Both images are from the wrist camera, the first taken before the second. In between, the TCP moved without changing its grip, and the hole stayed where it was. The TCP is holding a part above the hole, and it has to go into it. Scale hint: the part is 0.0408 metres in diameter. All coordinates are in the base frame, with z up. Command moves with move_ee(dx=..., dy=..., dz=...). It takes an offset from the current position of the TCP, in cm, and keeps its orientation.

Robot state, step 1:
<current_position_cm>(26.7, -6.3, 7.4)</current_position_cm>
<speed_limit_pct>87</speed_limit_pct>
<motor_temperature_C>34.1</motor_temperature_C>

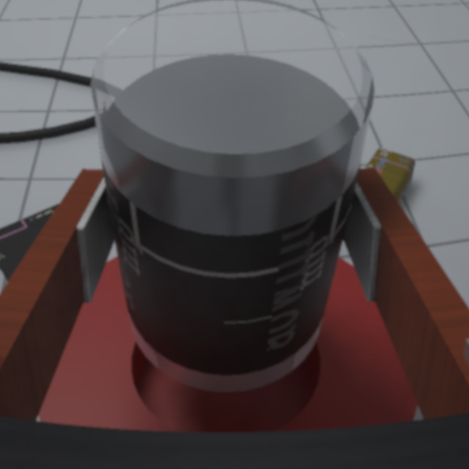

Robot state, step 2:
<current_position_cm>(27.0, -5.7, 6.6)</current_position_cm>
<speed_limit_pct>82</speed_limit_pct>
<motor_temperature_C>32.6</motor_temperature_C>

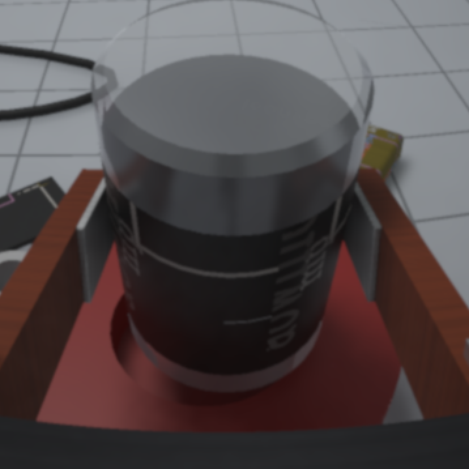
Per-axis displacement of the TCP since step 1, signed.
(0.3, 0.6, -0.8)
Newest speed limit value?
82%
